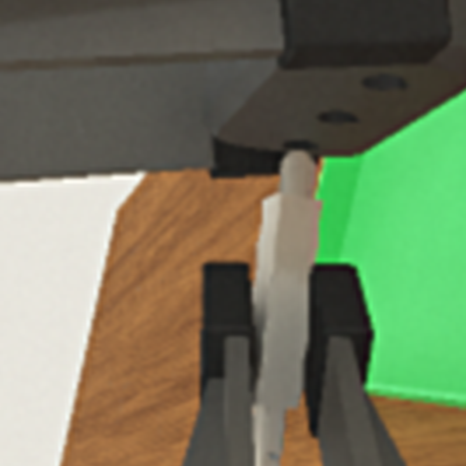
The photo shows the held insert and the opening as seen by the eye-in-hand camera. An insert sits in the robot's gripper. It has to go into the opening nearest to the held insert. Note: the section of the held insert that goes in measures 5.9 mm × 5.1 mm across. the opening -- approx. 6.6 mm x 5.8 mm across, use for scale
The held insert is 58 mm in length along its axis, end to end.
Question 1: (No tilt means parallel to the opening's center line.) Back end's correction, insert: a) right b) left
a
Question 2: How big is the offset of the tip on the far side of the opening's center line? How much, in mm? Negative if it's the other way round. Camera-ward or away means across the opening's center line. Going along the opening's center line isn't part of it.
2.9
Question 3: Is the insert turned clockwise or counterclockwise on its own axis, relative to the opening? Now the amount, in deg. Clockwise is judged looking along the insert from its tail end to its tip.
Can't tell exactly from this view: probably between 9° clockwise and 38° counterclockwise. A closer look or another angle would help.
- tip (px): [298, 152]
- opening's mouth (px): [299, 145]
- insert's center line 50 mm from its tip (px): [265, 447]
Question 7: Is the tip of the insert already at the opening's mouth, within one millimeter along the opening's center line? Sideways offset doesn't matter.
yes
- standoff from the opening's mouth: 0.4 mm
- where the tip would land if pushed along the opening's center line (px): [298, 150]
